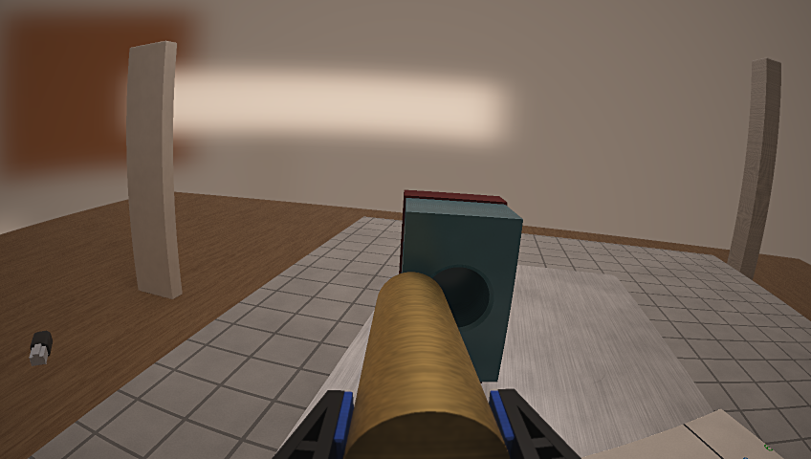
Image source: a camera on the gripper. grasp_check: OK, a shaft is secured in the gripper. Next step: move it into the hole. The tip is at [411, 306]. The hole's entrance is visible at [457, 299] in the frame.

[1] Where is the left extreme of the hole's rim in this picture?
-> [424, 305]
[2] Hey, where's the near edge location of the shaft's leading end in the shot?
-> [405, 272]
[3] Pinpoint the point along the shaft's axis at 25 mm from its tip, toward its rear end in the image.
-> [412, 322]
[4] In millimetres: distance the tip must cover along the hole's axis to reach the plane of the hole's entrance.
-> 10 mm
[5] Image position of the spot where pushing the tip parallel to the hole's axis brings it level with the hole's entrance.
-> [410, 297]
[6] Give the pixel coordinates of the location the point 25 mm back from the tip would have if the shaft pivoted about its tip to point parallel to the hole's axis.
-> [411, 331]
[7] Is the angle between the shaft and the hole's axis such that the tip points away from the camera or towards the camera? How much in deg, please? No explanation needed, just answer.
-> 8° away
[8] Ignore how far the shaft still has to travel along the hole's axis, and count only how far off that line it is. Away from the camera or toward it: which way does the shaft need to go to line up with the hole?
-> away
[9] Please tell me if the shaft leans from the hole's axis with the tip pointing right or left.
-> left
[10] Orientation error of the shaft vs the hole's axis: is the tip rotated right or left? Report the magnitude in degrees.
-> 2° left
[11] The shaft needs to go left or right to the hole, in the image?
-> Right
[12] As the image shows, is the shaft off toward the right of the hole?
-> No
